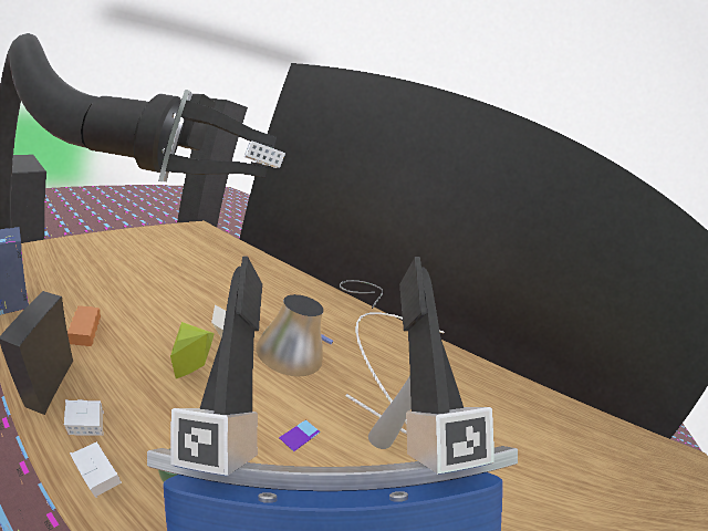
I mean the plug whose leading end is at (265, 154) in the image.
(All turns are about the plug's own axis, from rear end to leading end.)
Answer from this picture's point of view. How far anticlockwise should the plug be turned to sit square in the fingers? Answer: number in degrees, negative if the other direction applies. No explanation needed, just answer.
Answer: +4
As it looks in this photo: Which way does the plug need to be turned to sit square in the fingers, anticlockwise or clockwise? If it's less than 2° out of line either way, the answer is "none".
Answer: anticlockwise
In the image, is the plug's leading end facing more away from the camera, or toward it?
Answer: toward
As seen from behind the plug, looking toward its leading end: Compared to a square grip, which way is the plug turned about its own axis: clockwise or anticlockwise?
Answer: anticlockwise
